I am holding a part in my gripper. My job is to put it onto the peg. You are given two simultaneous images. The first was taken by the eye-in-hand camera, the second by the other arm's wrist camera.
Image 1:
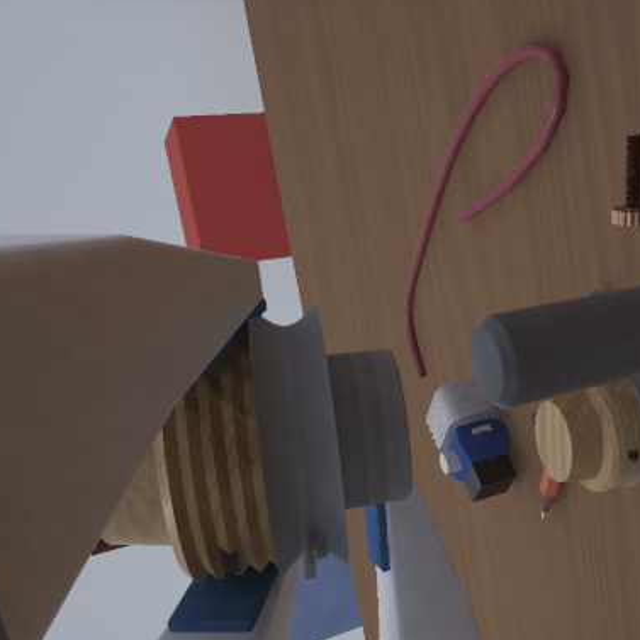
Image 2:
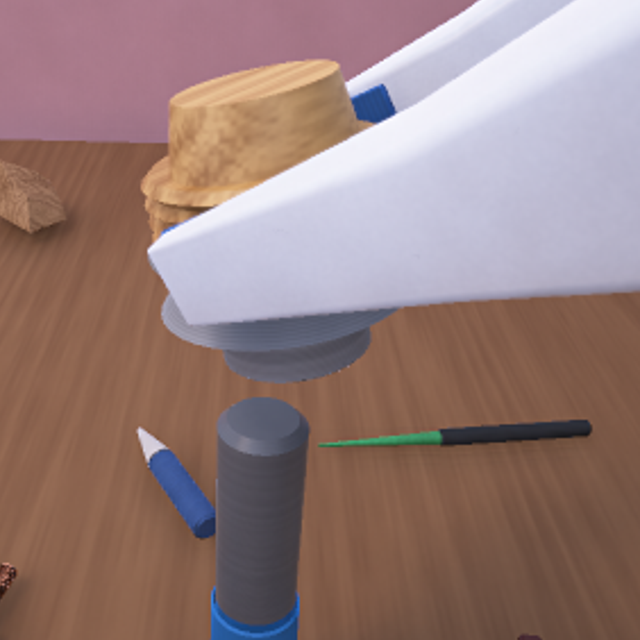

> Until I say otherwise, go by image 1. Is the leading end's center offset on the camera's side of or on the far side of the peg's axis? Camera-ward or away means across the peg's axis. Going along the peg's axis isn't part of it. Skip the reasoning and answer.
camera's side

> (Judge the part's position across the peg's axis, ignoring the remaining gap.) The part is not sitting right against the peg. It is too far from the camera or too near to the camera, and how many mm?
Too near to the camera, by 4 mm.

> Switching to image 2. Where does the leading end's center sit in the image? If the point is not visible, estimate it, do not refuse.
(296, 345)

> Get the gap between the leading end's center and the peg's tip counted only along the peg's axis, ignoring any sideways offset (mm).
20

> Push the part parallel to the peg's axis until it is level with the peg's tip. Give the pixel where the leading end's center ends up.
(290, 437)

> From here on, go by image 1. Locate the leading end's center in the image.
(398, 423)

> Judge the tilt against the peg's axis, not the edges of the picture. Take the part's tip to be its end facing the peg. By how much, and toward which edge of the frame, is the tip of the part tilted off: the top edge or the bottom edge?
6° toward the bottom edge

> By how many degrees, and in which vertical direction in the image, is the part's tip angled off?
6° down

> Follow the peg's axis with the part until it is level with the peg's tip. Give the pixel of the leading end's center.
(502, 397)

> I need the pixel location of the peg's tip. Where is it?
(485, 364)

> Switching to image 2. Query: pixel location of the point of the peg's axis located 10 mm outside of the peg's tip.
(265, 375)

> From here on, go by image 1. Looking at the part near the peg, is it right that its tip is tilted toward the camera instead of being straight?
Yes

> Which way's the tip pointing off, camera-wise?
Toward the camera.

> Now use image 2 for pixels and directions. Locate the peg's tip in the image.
(263, 417)

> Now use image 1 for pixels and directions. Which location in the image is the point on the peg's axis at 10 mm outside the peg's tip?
(436, 375)

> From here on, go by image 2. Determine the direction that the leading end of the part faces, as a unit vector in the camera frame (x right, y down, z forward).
[0.18, 0.88, 0.44]

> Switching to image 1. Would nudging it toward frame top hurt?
No

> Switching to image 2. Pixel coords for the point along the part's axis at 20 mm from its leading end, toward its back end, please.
(280, 240)
